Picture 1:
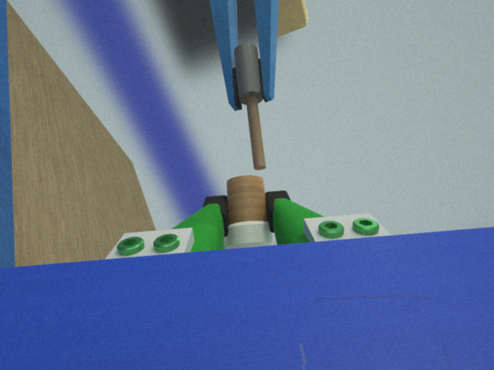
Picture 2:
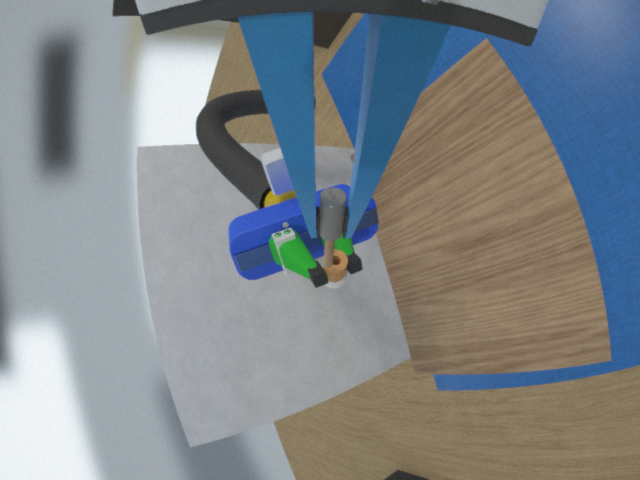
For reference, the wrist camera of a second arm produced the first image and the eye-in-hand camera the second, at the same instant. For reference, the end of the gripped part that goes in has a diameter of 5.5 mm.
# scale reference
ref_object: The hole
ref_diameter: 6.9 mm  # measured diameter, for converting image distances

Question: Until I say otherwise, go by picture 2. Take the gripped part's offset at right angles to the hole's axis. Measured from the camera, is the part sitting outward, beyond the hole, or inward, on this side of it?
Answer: Inward

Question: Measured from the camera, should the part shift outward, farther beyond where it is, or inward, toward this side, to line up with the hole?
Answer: Outward

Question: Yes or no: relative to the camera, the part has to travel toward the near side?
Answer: No

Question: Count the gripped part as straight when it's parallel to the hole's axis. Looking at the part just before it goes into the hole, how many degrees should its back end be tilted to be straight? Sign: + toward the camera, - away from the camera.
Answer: +3°

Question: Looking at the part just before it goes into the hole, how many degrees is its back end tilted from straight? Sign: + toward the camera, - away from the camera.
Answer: -3°

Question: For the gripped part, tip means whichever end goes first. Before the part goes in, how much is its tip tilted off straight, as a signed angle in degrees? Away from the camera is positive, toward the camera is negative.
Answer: -3°

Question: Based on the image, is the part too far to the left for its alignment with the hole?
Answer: Yes

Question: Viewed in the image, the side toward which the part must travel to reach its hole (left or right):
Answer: Right

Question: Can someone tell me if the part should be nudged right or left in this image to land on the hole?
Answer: It should be nudged right.
